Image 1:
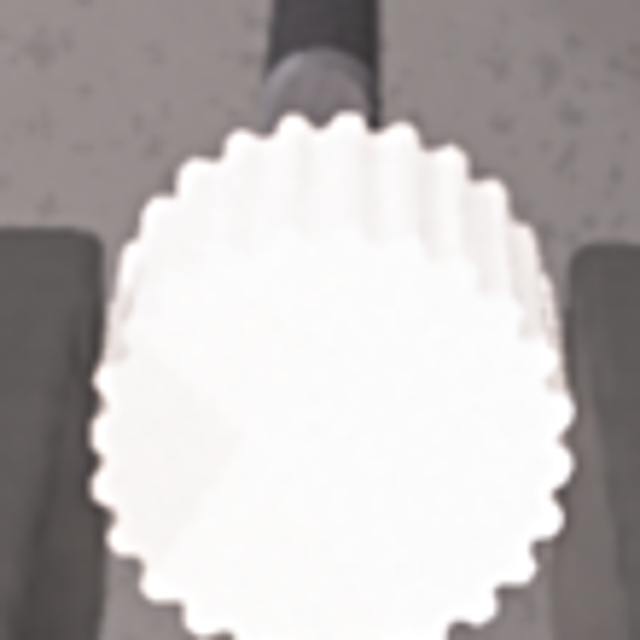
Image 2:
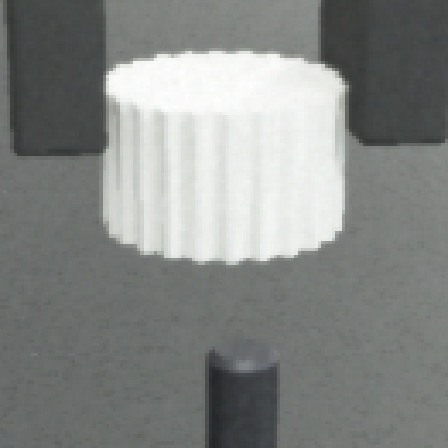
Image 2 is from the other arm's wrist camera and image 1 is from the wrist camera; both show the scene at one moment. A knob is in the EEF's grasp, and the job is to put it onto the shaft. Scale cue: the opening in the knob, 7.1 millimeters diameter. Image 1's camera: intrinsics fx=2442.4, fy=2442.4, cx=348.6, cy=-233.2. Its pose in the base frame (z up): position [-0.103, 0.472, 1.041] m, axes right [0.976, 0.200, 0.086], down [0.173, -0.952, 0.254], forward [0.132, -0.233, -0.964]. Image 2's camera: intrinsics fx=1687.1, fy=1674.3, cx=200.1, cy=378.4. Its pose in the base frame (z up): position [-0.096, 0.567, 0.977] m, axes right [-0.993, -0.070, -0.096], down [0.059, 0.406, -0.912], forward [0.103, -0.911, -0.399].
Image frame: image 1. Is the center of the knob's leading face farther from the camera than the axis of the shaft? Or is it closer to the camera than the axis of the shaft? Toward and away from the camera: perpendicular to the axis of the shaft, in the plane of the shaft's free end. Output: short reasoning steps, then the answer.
Image 1: leading end at (333, 320), shaft at (321, 112)
Image 2: leading end at (223, 221), shaft at (242, 349)
Let g be the gap along the axis, d the offset away from image 1's camera, and s the offset to the right in image 1
s ≈ 1.1 mm
In image 1 it looks 10.6 mm out along the axis: 0.36 g + 0.93 d - 0.01 s = 10.6
In image 2 it looks 12.1 mm out along the axis: 0.92 g + 0.4 d - 0.05 s = 12.1
Solving: g = 9.9 mm, d = 7.6 mm
So: farther
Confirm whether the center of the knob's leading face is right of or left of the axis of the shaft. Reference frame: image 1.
right
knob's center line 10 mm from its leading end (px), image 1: (330, 414)
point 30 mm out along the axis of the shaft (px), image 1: (308, 367)
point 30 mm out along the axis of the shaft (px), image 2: (245, 29)
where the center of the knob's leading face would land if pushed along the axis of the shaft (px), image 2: (222, 319)
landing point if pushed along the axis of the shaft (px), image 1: (335, 239)
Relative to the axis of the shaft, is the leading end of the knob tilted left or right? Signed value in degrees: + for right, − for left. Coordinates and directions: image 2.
0
